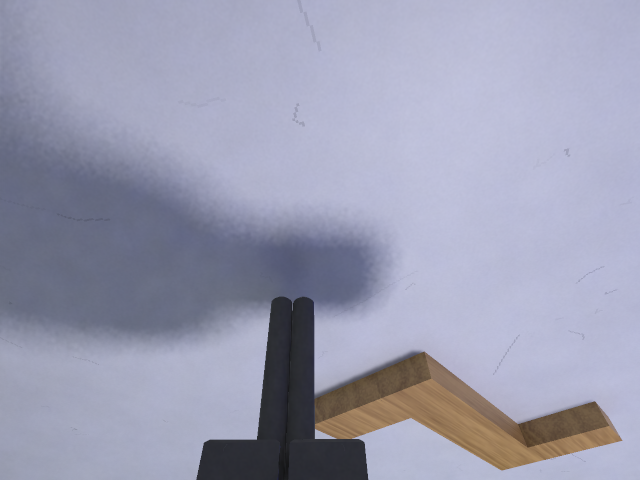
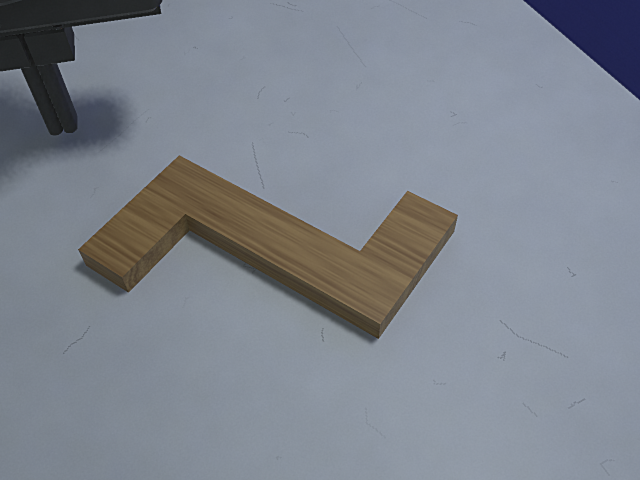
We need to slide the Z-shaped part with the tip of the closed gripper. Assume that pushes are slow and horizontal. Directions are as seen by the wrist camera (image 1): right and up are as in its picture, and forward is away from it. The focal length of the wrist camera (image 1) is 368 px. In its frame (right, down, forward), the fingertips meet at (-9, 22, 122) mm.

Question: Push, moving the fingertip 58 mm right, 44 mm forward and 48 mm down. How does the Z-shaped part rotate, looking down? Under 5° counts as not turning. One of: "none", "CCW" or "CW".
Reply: none
